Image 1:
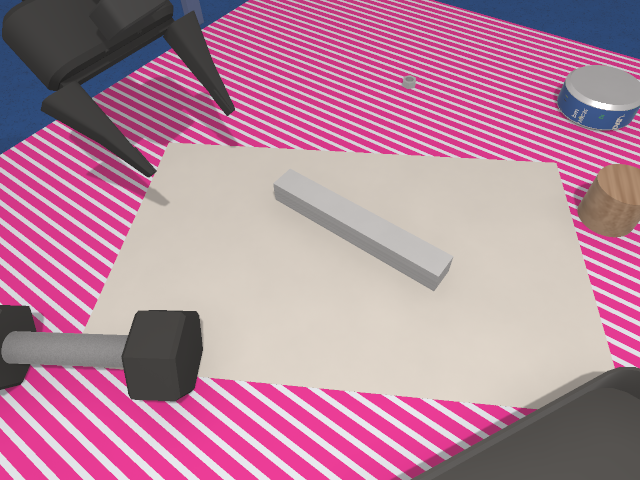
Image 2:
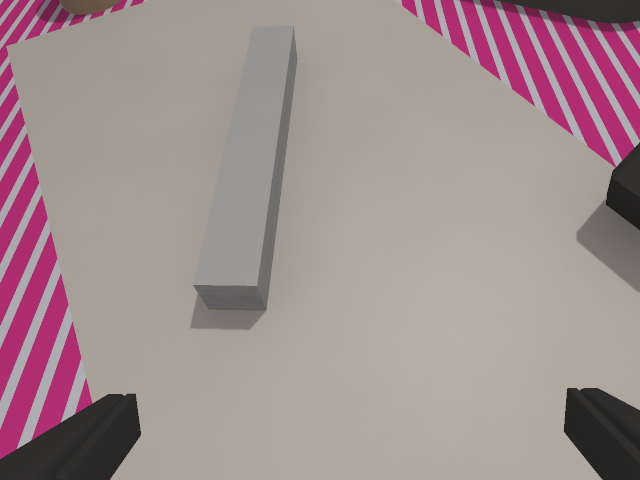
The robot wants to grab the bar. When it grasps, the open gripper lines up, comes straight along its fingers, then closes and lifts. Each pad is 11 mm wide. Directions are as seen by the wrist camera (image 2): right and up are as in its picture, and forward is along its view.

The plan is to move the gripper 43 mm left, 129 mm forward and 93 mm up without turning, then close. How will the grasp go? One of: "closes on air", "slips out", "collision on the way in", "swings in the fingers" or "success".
success

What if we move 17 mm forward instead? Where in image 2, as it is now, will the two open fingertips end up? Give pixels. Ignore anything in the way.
(165, 388) and (527, 384)

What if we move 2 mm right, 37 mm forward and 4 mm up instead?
(193, 353) and (501, 347)
